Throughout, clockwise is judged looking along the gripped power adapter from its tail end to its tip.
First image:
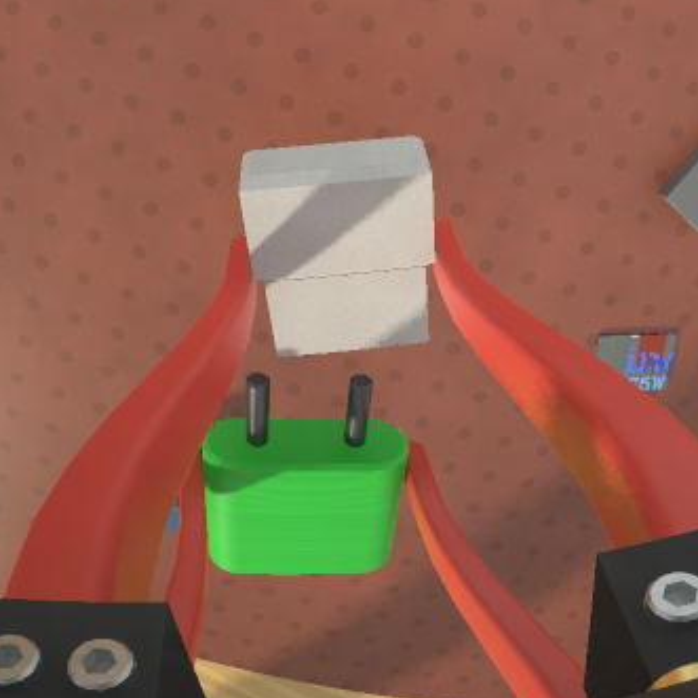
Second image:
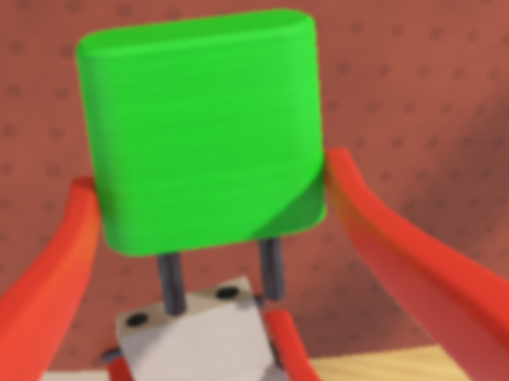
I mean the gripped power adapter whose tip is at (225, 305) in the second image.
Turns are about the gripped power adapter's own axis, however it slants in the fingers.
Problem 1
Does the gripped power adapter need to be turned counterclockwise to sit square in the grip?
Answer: No
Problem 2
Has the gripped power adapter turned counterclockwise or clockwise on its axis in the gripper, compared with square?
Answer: Counterclockwise
